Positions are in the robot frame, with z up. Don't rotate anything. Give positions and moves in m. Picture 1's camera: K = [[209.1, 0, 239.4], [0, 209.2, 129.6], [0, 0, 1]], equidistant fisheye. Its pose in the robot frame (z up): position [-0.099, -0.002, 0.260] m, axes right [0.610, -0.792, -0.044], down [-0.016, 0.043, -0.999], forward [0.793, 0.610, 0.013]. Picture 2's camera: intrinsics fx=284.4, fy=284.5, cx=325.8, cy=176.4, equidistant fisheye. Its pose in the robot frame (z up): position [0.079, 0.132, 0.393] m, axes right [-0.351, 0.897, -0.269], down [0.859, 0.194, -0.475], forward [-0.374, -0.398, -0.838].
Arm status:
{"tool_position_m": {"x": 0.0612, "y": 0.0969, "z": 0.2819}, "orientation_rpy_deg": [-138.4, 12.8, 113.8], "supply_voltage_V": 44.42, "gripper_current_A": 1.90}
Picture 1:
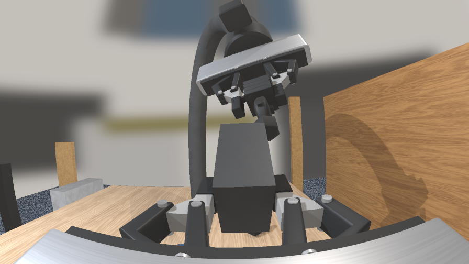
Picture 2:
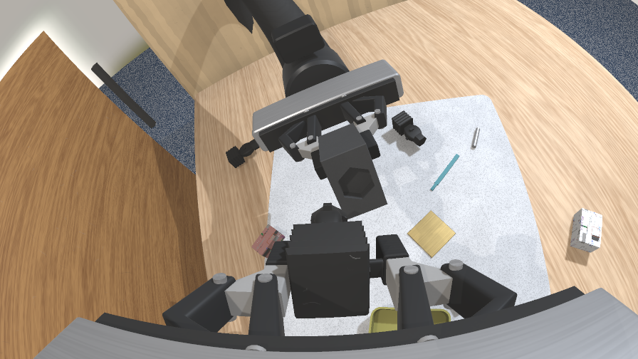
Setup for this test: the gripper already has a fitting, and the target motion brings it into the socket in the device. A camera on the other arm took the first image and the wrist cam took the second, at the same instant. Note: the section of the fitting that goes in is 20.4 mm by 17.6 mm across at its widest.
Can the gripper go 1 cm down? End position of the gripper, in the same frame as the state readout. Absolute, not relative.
{"x": 0.0612, "y": 0.0969, "z": 0.2719}
